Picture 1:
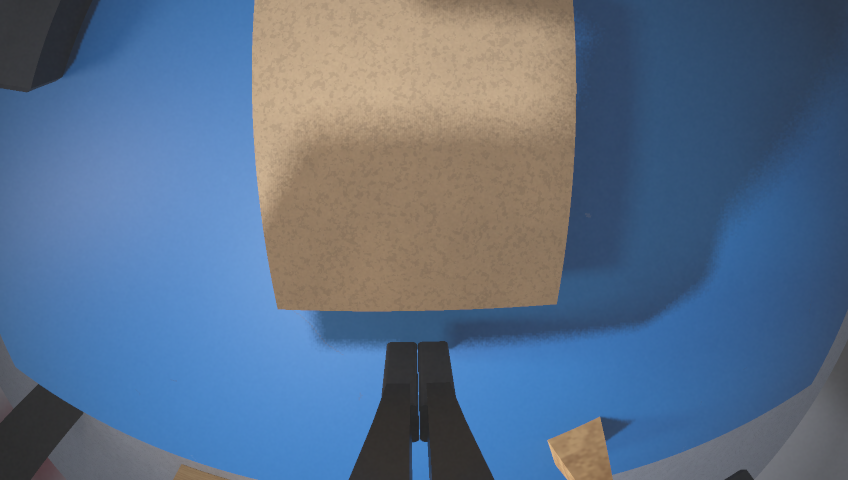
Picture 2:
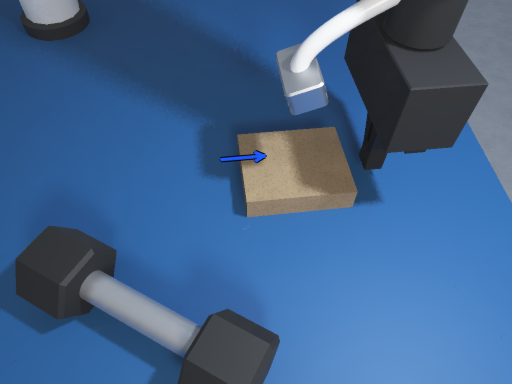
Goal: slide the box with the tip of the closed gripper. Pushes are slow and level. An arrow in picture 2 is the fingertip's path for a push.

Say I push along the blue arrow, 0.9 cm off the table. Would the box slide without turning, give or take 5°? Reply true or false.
false
